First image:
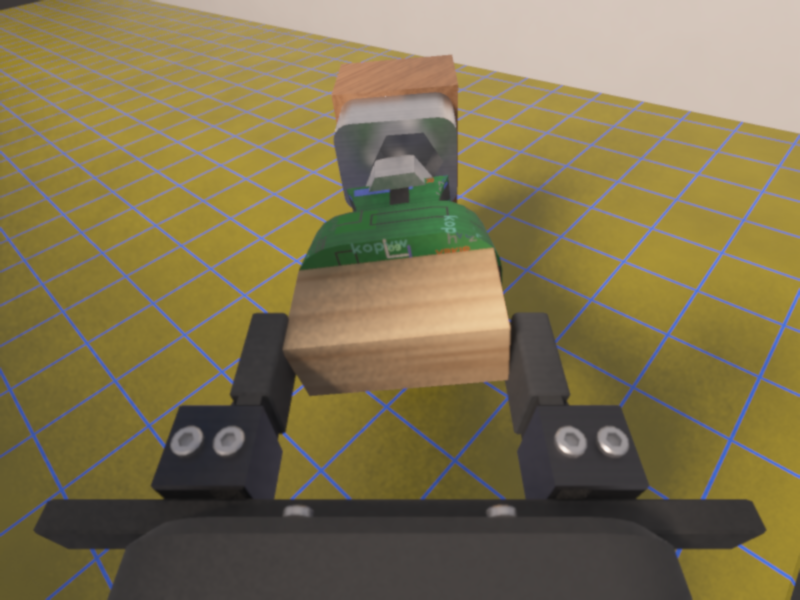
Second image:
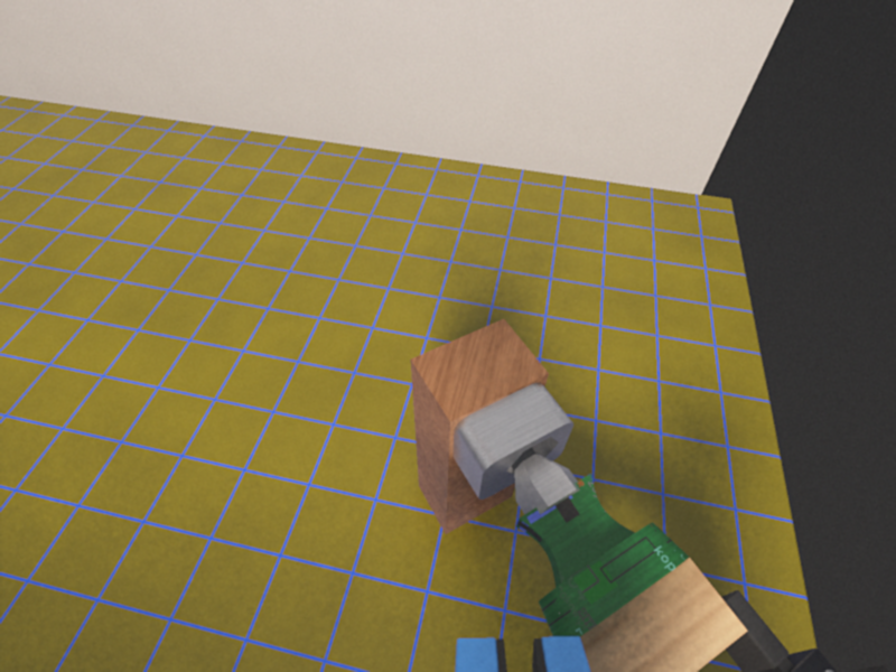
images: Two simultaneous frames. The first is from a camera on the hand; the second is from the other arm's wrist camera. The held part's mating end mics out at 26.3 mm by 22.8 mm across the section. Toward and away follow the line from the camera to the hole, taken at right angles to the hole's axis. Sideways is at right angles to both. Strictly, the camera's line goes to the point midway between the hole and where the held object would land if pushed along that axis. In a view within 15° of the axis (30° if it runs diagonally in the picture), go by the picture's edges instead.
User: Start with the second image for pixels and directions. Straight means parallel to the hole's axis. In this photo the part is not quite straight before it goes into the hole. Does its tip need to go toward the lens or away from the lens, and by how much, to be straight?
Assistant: Away from the lens, 3°

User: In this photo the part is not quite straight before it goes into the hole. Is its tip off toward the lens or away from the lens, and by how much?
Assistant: Toward the lens, 3°

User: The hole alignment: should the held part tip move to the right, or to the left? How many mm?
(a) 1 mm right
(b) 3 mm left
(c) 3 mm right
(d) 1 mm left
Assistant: c

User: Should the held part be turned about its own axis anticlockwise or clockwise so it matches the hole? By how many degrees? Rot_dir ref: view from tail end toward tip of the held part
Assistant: Clockwise, 4 deg

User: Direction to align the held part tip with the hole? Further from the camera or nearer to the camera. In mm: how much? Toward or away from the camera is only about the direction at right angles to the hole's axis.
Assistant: Nearer, 1 mm

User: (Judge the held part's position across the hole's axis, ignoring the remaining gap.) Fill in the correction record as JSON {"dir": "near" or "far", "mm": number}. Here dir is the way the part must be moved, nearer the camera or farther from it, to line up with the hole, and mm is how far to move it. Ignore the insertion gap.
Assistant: {"dir": "near", "mm": 1}
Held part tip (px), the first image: x=399, y=169
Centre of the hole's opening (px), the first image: x=407, y=163
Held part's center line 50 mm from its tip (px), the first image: x=399, y=260
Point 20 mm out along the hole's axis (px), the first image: x=407, y=192
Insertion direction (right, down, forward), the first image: [0.02, -0.71, 0.70]
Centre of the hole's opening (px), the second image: x=533, y=456
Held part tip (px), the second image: x=527, y=462
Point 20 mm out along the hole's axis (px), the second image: x=562, y=497
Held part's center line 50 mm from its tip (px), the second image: x=604, y=574
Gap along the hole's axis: 0 mm
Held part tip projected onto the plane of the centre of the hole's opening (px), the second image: x=526, y=461
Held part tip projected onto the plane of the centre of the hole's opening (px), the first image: x=399, y=169

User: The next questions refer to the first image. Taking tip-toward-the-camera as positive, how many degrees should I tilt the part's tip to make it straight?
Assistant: -3 degrees

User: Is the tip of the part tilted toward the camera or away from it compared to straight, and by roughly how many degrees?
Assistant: Toward the camera, 3°

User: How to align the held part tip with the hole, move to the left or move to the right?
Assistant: Right

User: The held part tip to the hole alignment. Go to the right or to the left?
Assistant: Right
